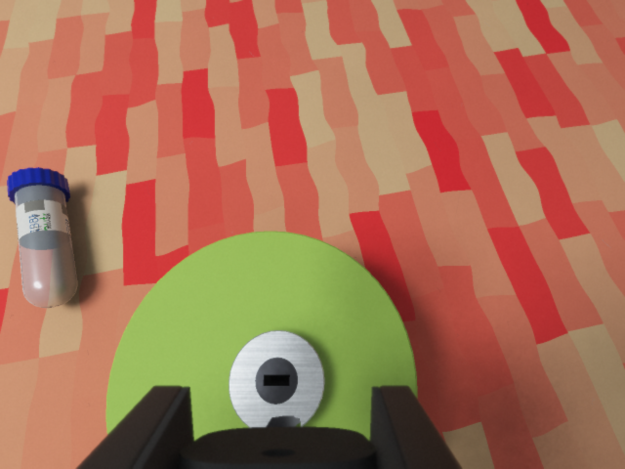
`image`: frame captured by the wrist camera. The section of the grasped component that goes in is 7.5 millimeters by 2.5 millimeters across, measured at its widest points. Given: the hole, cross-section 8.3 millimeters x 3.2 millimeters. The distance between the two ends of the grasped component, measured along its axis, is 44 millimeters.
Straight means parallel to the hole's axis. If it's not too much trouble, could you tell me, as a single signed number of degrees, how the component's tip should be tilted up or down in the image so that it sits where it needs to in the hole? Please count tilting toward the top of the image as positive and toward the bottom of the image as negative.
+2°
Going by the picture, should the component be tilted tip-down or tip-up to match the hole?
tip-up
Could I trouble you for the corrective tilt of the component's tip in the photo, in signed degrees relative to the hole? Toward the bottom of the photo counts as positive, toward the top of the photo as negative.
-2°
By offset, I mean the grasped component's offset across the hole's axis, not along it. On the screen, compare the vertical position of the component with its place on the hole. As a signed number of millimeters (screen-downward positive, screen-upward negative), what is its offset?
+7.0 mm
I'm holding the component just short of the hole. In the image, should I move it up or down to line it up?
up
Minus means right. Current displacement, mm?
-5.9 mm
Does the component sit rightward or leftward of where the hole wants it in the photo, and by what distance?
Rightward, 5.9 mm
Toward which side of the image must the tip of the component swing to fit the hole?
Right
